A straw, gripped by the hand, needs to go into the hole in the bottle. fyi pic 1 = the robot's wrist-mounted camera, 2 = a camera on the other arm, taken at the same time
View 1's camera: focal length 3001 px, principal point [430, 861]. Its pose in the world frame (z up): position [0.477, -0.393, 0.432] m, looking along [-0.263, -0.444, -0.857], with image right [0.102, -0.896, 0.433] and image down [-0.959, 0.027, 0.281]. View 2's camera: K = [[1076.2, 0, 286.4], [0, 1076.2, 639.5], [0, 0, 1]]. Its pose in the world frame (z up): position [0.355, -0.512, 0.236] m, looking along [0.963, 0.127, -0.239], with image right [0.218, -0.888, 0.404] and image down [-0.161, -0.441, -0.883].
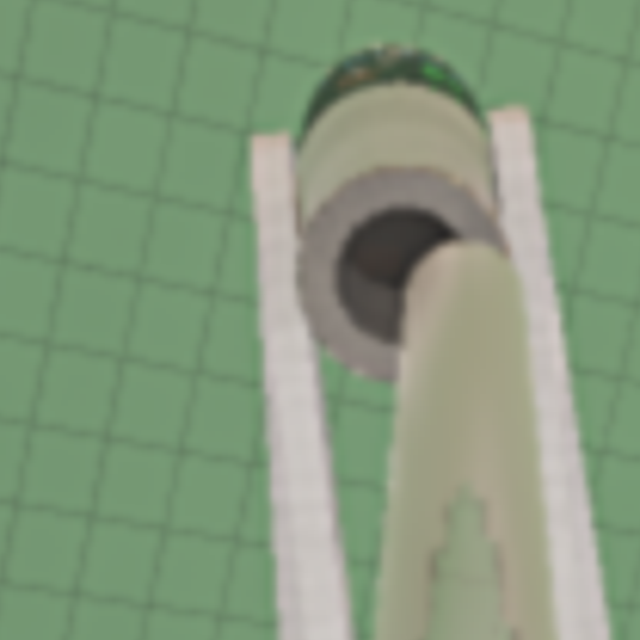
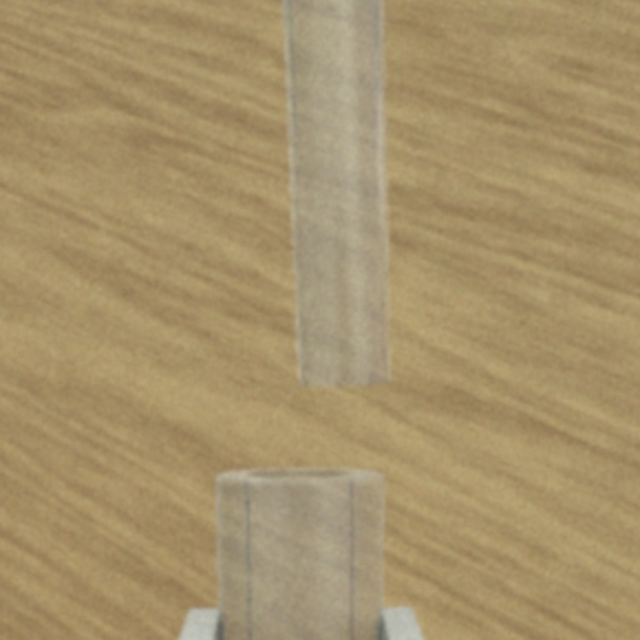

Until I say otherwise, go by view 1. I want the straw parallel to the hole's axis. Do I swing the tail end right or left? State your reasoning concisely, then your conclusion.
Tip at [466, 302]
50 mm back along its center line: [466, 473]
If it were straight, that would be at [494, 433]
The difference has a component of 27.5 px left
At about 17.54 px/mm, that's 27.5 / 17.54 = 1.6 mm
Its tail end leans asin(1.6 / 50) = 2° that way, so its tip points right
So: right
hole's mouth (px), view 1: [404, 276]
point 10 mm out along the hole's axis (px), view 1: [405, 296]
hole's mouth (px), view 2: [299, 473]
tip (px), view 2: [344, 383]
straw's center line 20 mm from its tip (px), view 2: [337, 155]
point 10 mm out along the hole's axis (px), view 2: [299, 368]
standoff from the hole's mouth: 8.5 mm
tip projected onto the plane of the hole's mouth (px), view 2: [344, 474]
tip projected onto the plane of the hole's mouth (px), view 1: [462, 285]
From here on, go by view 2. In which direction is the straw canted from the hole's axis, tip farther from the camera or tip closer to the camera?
farther
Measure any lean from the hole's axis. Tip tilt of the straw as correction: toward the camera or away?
As correction, the tip should be tilted 2° toward the camera.
